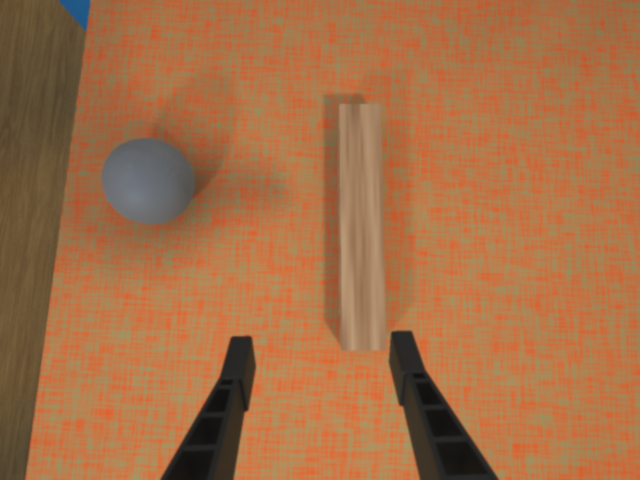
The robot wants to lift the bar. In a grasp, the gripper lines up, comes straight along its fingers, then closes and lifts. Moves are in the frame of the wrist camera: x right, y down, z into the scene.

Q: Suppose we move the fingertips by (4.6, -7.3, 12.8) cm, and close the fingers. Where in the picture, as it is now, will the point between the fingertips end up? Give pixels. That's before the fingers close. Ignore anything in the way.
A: (386, 192)

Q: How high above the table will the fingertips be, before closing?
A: 1.3 cm

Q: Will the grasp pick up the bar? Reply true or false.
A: false
